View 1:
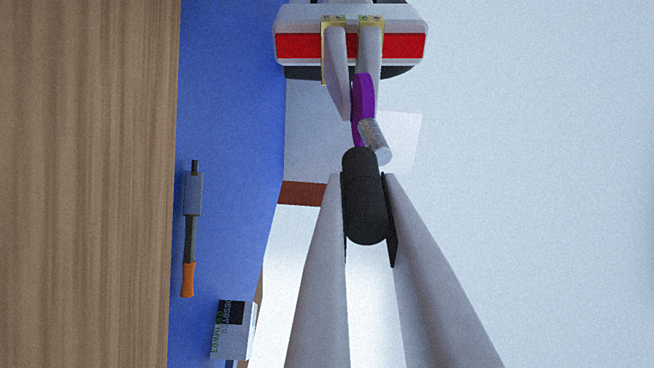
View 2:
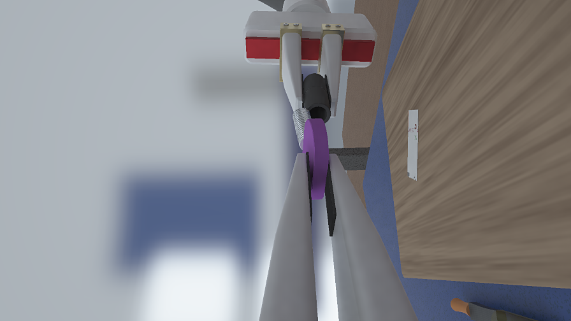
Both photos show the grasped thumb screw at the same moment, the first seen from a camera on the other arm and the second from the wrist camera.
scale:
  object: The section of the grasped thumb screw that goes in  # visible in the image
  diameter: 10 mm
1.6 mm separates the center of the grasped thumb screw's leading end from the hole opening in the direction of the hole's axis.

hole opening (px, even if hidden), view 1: [359, 160]
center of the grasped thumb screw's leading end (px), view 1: [381, 157]
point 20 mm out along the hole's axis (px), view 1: [356, 135]
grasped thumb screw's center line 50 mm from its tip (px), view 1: [358, 105]
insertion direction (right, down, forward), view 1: [0.00, 0.62, -0.79]
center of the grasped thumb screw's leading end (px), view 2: [301, 115]
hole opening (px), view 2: [317, 114]
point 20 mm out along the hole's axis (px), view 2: [320, 134]
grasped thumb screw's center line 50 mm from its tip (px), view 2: [317, 172]
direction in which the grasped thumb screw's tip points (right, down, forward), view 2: [-0.10, -0.61, 0.78]
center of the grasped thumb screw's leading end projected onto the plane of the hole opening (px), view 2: [301, 113]
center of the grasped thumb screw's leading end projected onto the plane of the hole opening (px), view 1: [381, 159]
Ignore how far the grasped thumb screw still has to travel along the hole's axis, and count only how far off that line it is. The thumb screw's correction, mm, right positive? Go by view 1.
-9.4 mm
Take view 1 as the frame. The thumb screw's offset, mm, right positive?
9.4 mm
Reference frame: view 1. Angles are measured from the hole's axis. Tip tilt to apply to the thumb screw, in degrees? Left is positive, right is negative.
+7.1°
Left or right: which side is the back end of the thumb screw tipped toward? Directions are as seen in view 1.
Left
